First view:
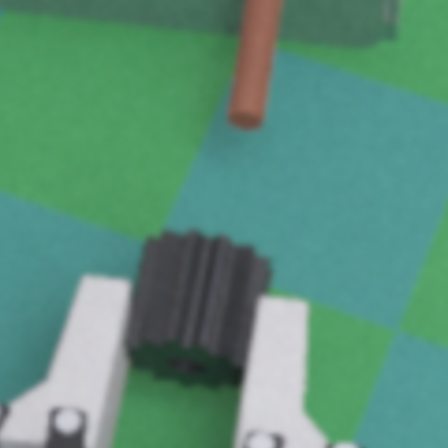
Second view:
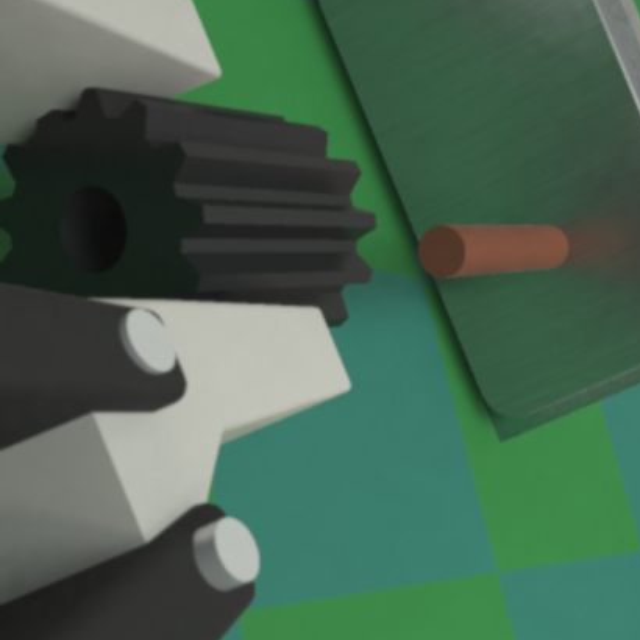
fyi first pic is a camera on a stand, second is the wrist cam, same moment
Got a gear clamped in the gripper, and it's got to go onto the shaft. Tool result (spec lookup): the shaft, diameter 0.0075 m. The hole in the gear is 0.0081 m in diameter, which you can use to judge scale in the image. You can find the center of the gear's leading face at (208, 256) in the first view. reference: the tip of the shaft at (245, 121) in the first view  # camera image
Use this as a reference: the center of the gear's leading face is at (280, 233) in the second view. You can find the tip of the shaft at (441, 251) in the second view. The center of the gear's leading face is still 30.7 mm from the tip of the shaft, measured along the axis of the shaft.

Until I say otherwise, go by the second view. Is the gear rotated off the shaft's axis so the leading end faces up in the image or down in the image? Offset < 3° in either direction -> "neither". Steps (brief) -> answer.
Leading end at (280, 233)
20 mm back along its center line: (120, 230)
If it were straight, that would be at (131, 234)
The difference has a component of 4.5 px up in the image
At about 10.6 px/mm, that's 4.5 / 10.6 = 0.4 mm
Its rear end leans asin(0.4 / 20) = 1° that way, so its leading end points down in the image
Final answer: neither
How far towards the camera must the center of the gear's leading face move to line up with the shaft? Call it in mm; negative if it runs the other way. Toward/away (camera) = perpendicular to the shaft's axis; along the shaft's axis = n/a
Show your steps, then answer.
The second view: leading end at (280, 233), shaft at (441, 251)
The first view: leading end at (208, 256), shaft at (245, 121)
Let g be the gap along the axis, d the offset away from the second view's camera, and s the offset downward in the second view
s ≈ -2.8 mm
In the second view it looks 17.1 mm out along the axis: 0.53 g + 0.85 d + 0.01 s = 17.1
In the first view it looks 27.2 mm out along the axis: 0.88 g + 0.45 d + 0.13 s = 27.2
Solving: g = 30.9 mm, d = 0.9 mm
Final answer: 0.9
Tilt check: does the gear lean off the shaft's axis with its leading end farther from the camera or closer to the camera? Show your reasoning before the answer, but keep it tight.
Leading end at (280, 233)
20 mm back along its center line: (120, 230)
If it were straight, that would be at (131, 234)
The difference has a component of 11.6 px farther from the camera
At about 8.74 px/mm, that's 11.6 / 8.74 = 1.3 mm
Its rear end leans asin(1.3 / 20) = 4° that way, so its leading end points closer to the camera
Final answer: Closer
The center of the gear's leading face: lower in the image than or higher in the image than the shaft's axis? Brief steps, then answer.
Leading end at (280, 233), shaft at (441, 251)
Gap along the axis ≈ 30.7 mm
Pushed straight on, it lands at (433, 231)
Its miss has a component of 20.0 px up in the image
Scale that way ≈ 7.12 px/mm
Offset = 20.0 / 7.12 = 2.8 mm
Final answer: Higher
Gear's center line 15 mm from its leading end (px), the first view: (193, 327)
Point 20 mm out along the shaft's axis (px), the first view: (231, 209)
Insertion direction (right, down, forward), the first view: [0.13, -0.85, 0.52]
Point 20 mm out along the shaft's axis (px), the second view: (351, 255)
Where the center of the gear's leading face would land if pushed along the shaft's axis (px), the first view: (230, 119)
